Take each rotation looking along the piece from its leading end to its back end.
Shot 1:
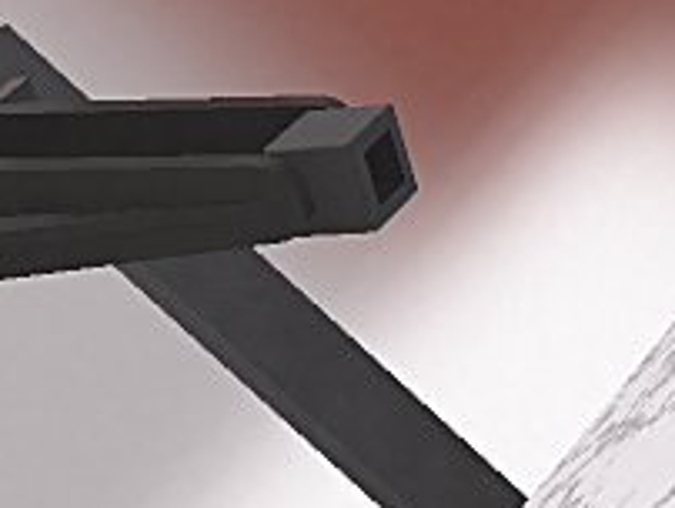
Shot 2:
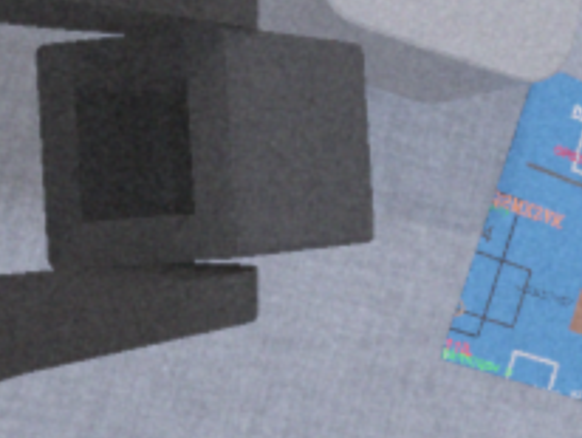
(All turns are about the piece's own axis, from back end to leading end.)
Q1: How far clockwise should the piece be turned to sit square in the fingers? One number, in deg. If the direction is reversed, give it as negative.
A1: -4.1
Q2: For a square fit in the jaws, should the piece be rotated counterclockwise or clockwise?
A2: counterclockwise
